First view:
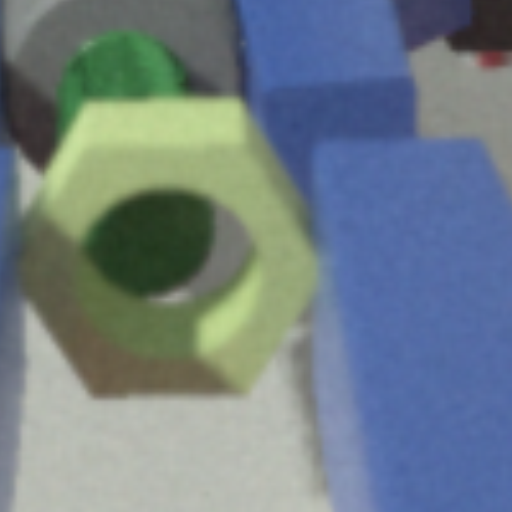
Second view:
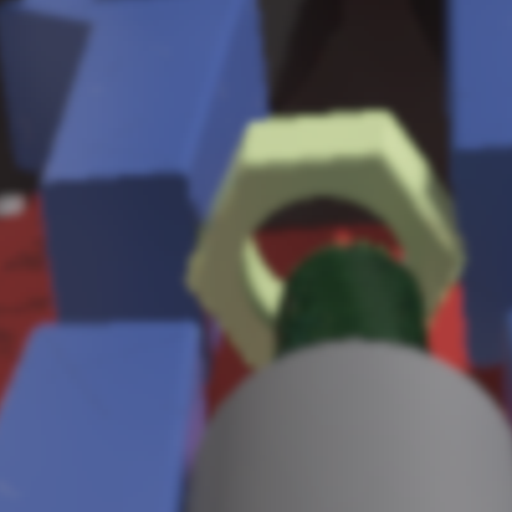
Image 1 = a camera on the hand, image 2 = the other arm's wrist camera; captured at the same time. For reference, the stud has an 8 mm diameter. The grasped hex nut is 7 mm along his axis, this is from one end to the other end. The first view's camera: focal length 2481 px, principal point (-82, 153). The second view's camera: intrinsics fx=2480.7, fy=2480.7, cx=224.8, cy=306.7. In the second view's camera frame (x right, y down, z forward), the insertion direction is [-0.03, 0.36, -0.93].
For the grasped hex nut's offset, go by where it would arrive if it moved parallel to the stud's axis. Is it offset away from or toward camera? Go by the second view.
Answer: Toward

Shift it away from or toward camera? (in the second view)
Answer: Away

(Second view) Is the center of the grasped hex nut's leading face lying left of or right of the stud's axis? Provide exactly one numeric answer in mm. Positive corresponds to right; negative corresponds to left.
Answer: -1.3

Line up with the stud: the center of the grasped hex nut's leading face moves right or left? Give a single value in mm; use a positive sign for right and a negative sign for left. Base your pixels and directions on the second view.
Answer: 1.3
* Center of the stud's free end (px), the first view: (139, 233)
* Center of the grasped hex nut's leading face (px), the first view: (165, 221)
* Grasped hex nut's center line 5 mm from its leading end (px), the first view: (166, 259)
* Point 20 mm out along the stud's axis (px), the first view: (159, 411)
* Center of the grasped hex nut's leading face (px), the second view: (324, 273)
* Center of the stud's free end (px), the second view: (350, 310)
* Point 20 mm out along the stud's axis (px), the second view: (346, 188)
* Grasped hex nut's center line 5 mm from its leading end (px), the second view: (327, 239)
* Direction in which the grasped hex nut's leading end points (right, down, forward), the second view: [-0.08, 0.38, -0.92]
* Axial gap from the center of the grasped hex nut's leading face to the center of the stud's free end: 2.0 mm
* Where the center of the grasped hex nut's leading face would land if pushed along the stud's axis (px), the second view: (324, 286)
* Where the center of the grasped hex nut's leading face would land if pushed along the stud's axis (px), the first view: (163, 206)
